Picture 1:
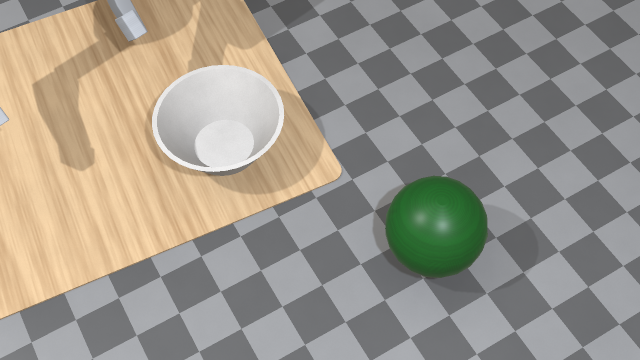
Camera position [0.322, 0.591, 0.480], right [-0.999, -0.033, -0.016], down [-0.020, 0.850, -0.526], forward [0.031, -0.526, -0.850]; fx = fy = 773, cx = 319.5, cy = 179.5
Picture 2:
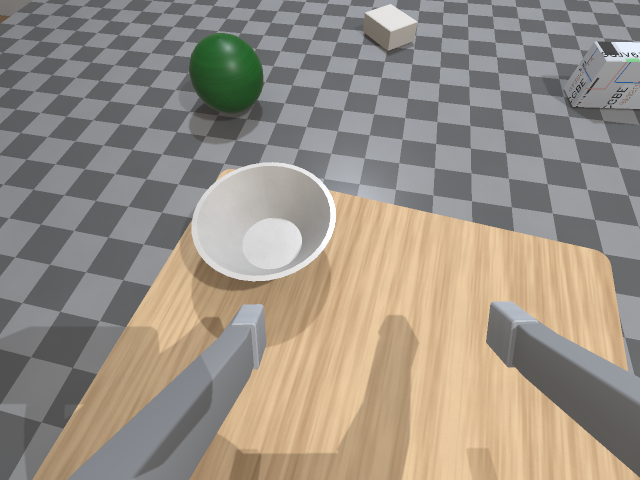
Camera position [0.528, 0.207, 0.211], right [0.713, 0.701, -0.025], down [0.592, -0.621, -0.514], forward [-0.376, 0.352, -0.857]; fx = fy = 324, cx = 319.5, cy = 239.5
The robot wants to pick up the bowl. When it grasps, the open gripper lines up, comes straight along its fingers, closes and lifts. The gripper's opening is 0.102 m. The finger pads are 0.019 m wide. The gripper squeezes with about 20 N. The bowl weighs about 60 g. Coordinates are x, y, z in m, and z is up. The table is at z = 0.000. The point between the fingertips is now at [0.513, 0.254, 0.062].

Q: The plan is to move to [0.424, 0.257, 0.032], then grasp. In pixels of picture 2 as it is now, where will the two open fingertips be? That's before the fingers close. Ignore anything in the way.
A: [188, 241] and [345, 238]

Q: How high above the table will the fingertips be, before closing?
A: 0.032 m

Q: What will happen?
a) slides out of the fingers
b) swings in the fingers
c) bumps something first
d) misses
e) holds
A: e

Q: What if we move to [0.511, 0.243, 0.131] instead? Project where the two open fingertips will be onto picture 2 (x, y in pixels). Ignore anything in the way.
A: [189, 273] and [568, 268]

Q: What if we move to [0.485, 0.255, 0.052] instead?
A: [236, 292] and [431, 290]

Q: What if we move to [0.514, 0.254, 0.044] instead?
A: [273, 337] and [474, 335]

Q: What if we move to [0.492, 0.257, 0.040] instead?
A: [251, 306] and [438, 304]

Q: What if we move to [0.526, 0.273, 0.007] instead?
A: [317, 343] and [485, 342]

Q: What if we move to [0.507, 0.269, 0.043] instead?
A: [286, 309] and [478, 306]
